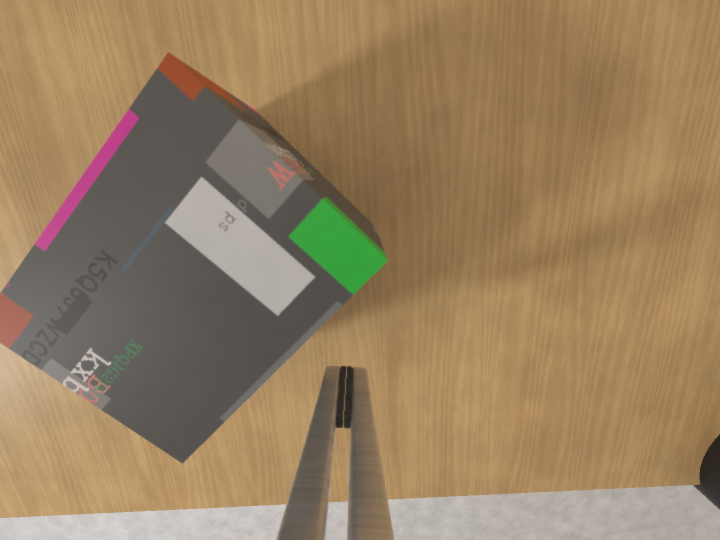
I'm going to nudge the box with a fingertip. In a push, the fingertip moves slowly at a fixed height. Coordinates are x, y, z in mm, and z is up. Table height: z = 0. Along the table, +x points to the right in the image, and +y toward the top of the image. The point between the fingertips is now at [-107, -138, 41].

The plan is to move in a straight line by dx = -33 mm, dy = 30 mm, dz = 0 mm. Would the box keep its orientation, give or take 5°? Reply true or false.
true
